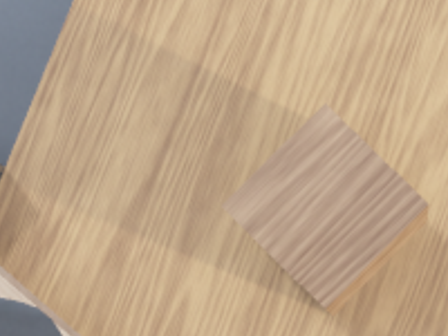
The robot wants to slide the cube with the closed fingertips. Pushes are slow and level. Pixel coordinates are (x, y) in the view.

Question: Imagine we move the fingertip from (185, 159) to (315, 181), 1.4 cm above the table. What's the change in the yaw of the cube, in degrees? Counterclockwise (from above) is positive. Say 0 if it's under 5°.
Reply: -22

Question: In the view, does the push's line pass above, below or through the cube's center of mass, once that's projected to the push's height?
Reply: Above it

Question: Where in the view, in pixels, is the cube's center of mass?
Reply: (329, 214)
